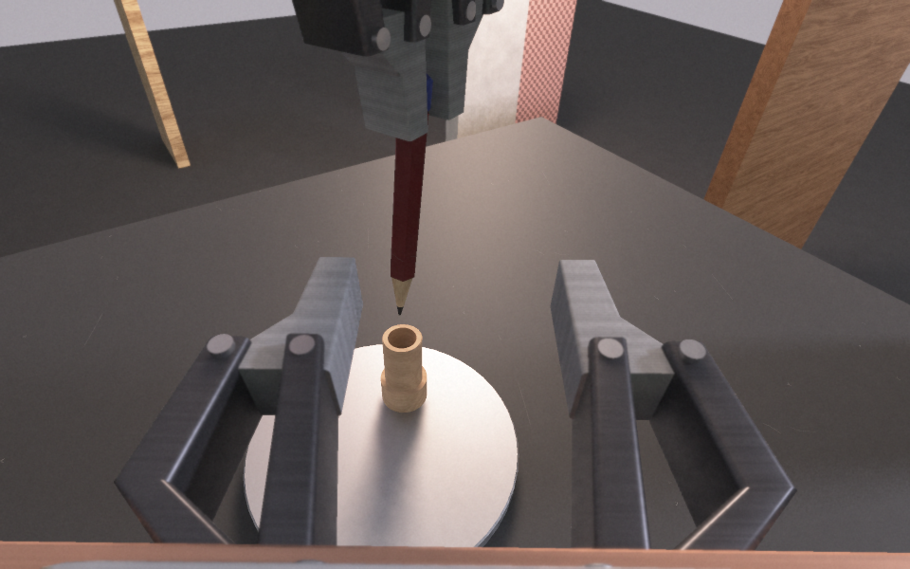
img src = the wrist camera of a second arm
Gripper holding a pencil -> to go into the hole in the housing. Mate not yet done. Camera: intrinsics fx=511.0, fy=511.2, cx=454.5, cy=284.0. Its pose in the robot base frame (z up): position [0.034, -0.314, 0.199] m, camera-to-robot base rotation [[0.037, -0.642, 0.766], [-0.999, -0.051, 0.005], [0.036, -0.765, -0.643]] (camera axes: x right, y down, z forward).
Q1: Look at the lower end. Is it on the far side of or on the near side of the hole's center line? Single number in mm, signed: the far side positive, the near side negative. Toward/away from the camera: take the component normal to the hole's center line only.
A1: 0.4
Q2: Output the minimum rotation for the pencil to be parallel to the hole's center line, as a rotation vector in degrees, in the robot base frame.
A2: [-5, 3, 0]
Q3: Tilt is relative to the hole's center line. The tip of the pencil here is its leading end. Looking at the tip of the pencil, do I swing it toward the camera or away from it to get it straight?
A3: Toward
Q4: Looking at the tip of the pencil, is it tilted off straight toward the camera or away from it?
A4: Away
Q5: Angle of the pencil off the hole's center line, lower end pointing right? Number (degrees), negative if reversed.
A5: -4
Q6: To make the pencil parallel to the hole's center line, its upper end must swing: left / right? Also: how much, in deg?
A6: left, 4 deg
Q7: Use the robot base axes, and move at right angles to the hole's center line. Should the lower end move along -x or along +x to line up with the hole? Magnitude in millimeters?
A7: -x, 0.3 mm
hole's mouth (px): (402, 337)
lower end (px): (399, 314)
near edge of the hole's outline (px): (402, 348)
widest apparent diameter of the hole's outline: 29 px
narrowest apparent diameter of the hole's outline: 21 px
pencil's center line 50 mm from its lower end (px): (406, 211)
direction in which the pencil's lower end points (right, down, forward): [-0.12, 0.73, 0.67]
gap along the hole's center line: 13.0 mm
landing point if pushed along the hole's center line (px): (400, 337)
